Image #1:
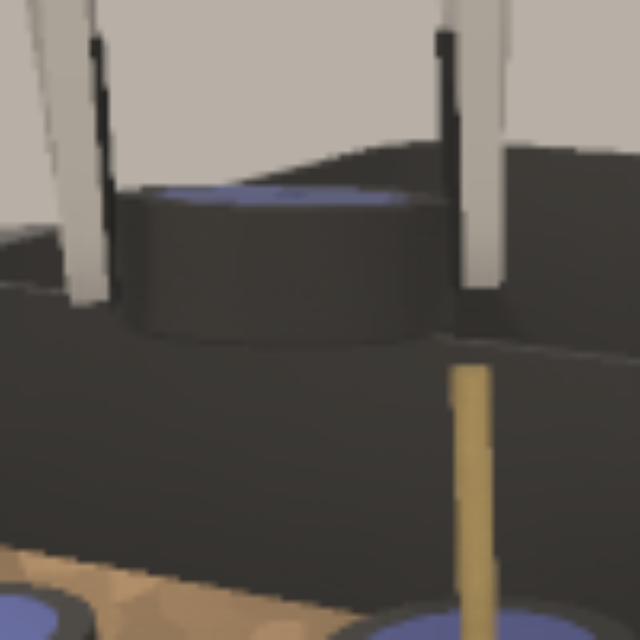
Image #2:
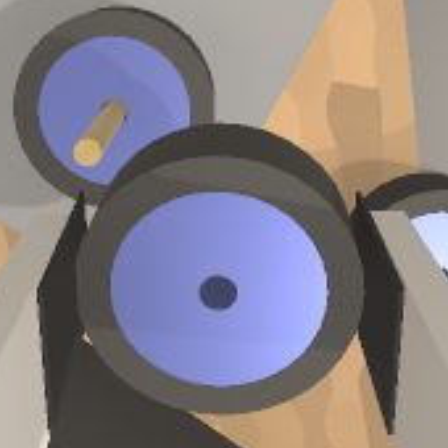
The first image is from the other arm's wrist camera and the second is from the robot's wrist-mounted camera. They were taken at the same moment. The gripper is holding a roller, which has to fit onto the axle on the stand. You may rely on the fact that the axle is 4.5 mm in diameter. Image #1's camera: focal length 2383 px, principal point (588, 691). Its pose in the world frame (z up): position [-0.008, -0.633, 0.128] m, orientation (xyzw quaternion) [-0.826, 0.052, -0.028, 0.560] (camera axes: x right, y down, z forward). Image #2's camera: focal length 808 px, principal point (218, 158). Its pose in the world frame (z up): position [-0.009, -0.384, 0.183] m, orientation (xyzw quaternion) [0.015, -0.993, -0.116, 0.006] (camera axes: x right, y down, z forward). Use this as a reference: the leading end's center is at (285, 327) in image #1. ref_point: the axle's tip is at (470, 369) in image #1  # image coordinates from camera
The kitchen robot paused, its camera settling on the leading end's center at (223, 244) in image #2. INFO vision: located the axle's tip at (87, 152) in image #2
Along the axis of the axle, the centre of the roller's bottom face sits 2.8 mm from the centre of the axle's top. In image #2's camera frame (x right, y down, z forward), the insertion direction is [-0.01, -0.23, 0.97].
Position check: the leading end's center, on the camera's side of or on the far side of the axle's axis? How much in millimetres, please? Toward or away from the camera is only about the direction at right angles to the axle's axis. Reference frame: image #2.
Far side, 8.6 mm
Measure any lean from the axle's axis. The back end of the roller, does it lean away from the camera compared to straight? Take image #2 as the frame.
Yes
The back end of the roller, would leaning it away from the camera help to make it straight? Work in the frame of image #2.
No
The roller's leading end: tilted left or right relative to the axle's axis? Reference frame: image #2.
Right
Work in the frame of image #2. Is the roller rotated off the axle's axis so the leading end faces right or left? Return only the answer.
Right
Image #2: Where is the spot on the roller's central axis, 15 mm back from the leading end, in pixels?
(218, 289)
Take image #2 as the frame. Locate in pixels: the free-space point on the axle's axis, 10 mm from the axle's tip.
(77, 168)
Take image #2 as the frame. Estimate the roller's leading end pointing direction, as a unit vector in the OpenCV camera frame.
[0.05, -0.33, 0.94]
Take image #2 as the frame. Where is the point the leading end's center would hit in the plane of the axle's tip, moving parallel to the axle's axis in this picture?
(222, 238)
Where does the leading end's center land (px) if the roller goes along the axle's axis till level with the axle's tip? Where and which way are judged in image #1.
(286, 349)
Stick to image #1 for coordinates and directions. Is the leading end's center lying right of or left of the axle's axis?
Left
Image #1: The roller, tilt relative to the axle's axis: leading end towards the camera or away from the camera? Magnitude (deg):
Towards, 6 deg
